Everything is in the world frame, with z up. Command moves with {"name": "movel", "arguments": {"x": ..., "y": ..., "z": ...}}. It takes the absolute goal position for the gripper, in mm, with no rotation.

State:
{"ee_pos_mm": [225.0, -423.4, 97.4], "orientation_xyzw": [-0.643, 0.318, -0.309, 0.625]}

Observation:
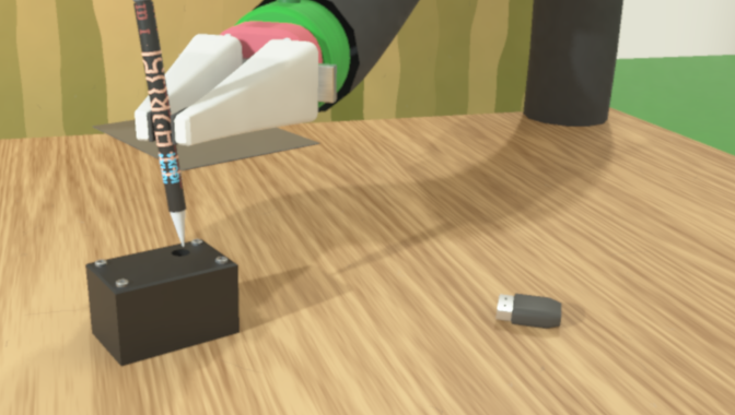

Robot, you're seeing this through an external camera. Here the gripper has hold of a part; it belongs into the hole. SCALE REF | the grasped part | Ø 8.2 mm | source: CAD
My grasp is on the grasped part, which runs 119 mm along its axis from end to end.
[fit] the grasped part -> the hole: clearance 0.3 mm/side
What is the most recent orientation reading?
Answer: [-0.643, 0.318, -0.309, 0.625]

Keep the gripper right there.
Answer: {"name": "movel", "arguments": {"x": 225.0, "y": -423.4, "z": 97.4}}
